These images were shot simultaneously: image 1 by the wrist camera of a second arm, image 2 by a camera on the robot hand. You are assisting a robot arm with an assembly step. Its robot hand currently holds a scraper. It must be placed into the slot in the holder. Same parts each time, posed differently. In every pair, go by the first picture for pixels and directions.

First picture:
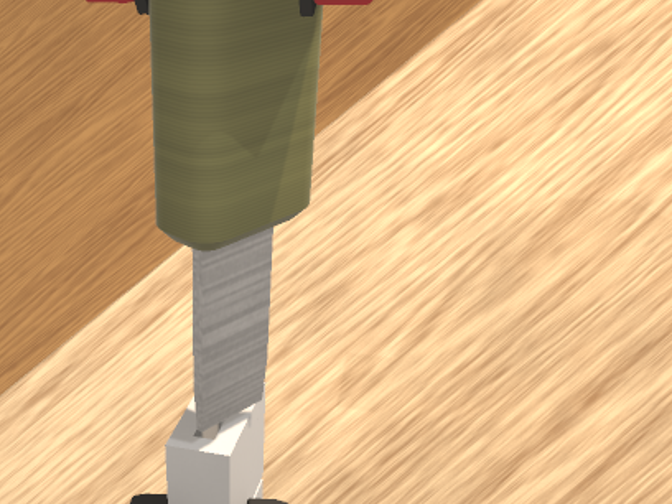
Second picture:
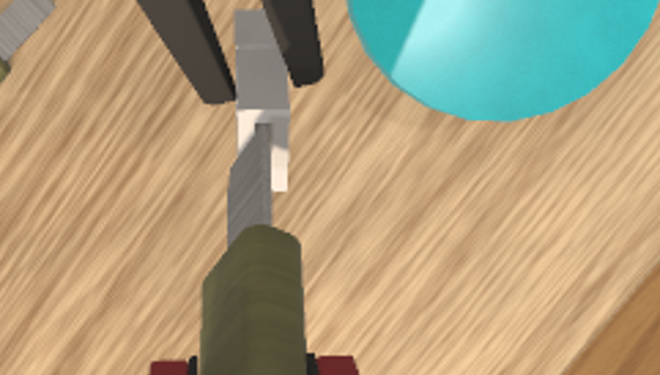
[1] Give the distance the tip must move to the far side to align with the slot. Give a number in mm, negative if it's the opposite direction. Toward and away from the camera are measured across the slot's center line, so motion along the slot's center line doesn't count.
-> 4.6
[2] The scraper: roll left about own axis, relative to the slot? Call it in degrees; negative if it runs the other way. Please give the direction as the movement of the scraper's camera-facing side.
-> 29.4
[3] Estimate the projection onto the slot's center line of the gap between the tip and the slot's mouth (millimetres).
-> 2.6 mm

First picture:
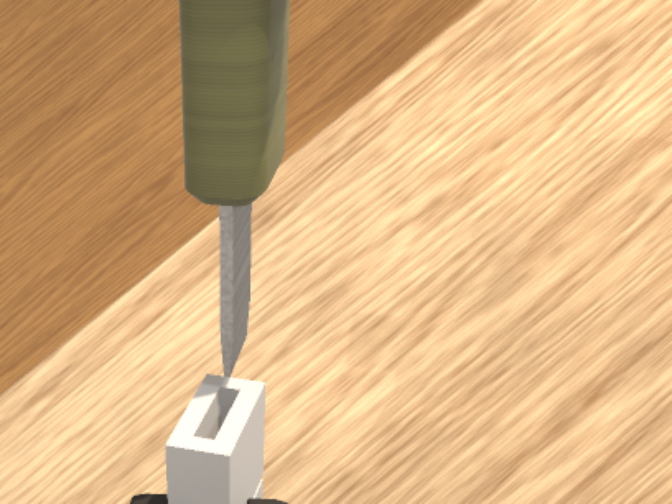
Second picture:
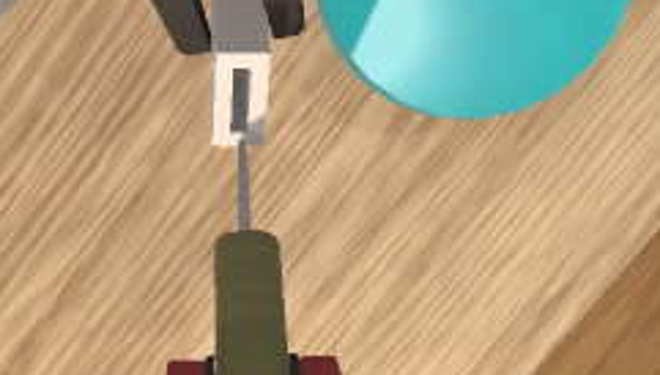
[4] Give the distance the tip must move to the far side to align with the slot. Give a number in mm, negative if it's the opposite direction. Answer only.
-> -14.0
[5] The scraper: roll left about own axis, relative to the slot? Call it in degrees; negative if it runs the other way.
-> -3.2
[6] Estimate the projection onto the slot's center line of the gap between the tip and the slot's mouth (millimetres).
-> 2.6 mm

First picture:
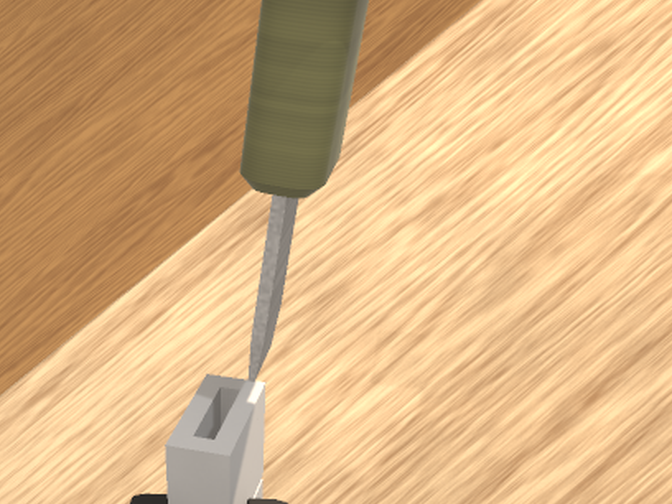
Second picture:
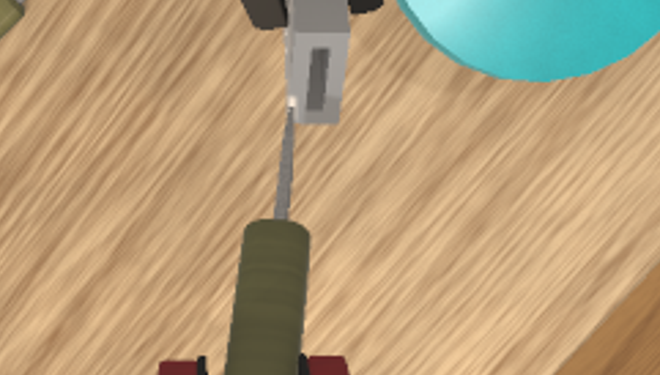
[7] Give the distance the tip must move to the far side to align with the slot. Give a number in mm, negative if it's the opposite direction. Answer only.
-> -7.5
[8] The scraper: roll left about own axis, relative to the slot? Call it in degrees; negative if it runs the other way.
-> -2.3
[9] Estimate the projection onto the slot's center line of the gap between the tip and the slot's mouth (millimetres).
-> 5.0 mm

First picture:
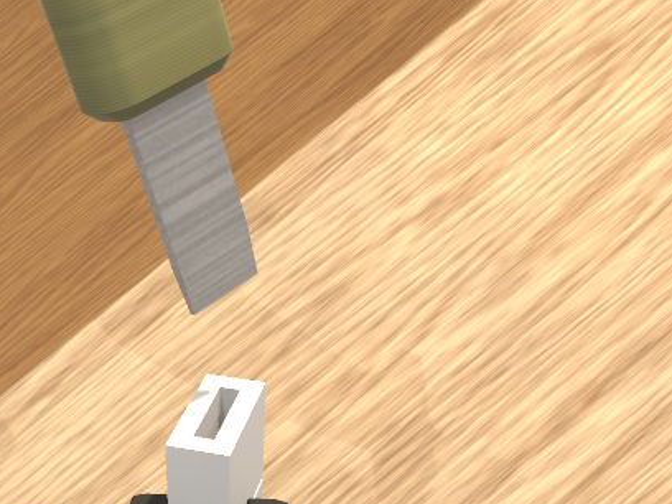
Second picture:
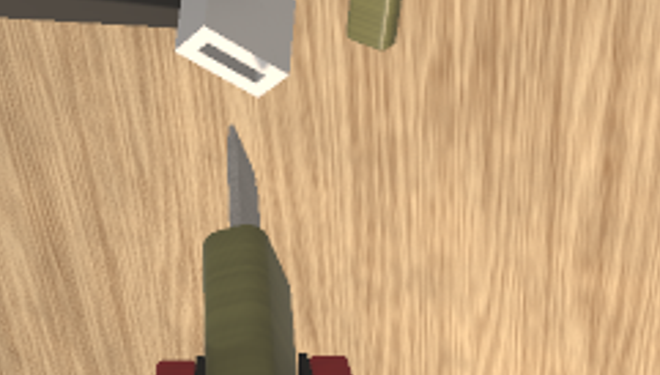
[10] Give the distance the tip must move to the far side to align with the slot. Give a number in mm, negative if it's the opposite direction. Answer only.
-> -4.5
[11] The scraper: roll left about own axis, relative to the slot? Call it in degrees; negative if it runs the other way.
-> 33.3
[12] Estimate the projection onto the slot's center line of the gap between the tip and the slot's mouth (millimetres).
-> 19.5 mm
